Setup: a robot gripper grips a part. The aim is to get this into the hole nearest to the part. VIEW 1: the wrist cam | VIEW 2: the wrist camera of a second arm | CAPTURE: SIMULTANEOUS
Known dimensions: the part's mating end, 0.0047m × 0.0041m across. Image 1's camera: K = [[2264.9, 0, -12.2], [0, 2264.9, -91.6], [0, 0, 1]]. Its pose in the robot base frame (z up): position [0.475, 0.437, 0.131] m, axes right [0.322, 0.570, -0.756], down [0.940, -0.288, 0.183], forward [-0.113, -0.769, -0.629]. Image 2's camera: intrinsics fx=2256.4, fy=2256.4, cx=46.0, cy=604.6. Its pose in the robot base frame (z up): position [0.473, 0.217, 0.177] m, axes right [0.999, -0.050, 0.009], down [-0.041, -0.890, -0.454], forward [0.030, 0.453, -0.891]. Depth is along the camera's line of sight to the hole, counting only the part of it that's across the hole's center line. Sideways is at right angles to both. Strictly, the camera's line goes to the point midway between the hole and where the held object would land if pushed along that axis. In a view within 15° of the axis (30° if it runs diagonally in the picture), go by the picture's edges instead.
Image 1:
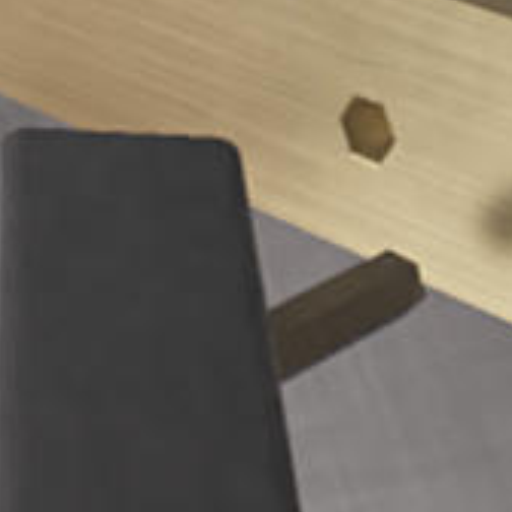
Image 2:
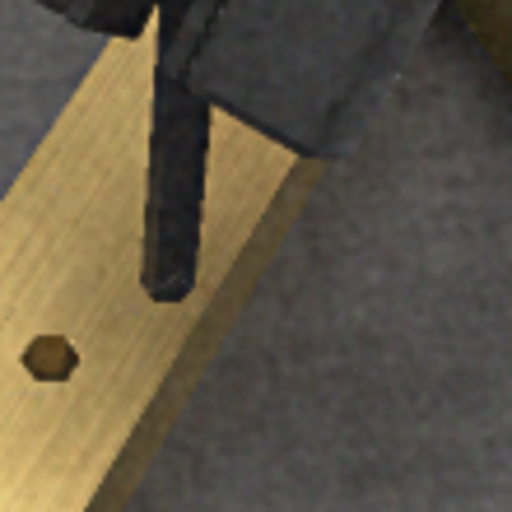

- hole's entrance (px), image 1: [366, 130]
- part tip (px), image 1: [398, 281]
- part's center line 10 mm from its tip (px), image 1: [319, 323]
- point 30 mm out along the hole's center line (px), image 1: [52, 248]
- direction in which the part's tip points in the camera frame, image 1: [0.64, -0.15, 0.75]
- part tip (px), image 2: [167, 287]
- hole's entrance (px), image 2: [50, 357]
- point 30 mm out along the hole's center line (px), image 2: [54, 135]
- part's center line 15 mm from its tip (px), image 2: [178, 153]
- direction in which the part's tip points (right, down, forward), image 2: [-0.01, 0.60, 0.80]
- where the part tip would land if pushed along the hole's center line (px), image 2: [163, 322]
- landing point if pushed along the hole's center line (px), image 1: [448, 259]

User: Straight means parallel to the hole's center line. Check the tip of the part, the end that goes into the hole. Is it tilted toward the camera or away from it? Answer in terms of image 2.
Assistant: Toward the camera

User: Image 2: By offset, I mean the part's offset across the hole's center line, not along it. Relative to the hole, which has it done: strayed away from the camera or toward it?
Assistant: away

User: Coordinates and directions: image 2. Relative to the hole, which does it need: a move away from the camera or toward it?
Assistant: toward

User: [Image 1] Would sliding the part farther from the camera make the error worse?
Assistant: No

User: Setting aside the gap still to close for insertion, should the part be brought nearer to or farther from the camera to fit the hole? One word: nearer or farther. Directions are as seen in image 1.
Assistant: farther
